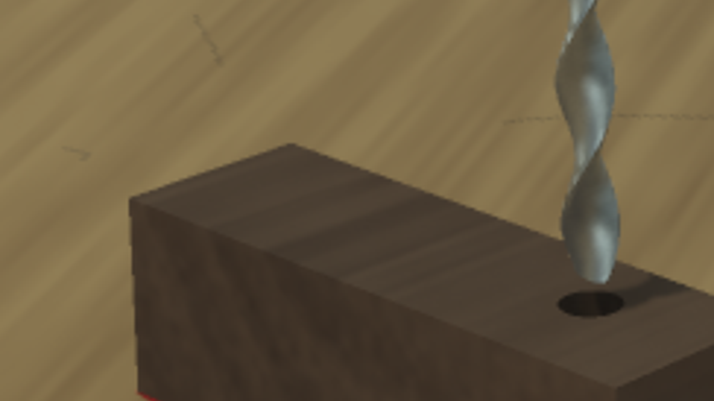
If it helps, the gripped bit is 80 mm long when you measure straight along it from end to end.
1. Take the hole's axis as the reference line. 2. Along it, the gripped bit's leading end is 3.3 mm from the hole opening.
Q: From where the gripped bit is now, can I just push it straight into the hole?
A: Yes. It's lined up and straight, so push it straight in.
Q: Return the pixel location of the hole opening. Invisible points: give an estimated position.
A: (591, 303)
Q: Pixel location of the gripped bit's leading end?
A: (592, 273)
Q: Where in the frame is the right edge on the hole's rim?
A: (624, 303)
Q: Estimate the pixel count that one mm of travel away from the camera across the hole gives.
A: 4.1
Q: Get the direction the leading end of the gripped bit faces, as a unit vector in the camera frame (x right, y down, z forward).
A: [0.00, 0.96, 0.28]
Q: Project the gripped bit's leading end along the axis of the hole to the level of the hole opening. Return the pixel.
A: (592, 304)
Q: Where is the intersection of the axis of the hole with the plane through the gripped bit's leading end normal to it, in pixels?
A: (590, 271)
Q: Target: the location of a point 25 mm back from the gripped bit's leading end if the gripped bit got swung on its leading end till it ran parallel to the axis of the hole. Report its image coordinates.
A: (589, 27)
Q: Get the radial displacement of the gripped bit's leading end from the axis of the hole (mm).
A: 0.3 mm
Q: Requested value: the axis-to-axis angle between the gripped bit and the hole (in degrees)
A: 2°
